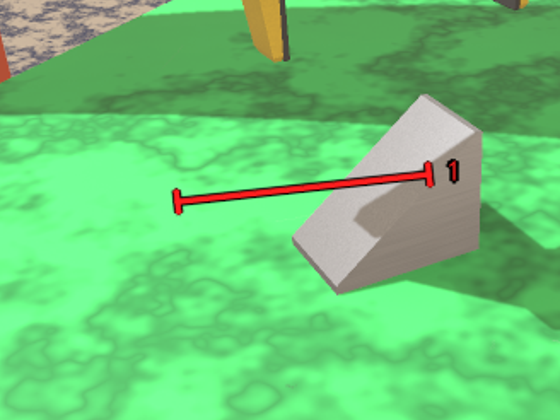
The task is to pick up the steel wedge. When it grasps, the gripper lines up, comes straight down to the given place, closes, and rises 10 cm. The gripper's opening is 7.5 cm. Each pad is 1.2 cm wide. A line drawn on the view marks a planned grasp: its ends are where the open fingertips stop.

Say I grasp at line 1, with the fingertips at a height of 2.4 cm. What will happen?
A finger hits the steel wedge on the way in.
